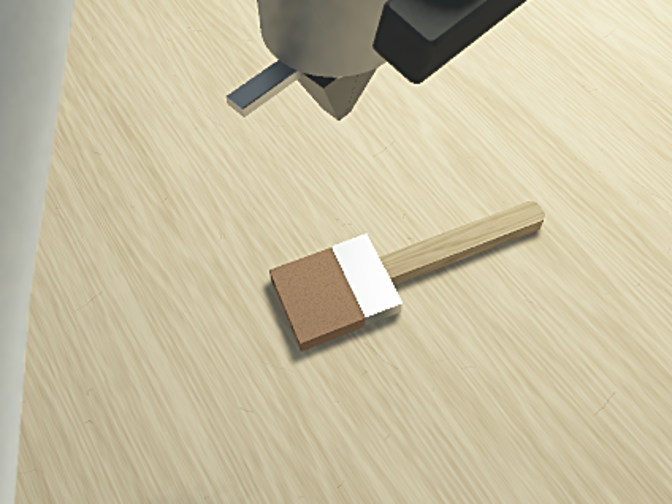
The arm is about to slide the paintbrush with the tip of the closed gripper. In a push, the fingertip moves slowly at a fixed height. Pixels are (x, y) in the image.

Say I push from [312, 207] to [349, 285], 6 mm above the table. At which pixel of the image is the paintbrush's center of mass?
[384, 271]

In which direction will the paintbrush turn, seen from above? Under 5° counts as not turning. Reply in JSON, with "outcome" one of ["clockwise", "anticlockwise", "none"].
{"outcome": "anticlockwise"}
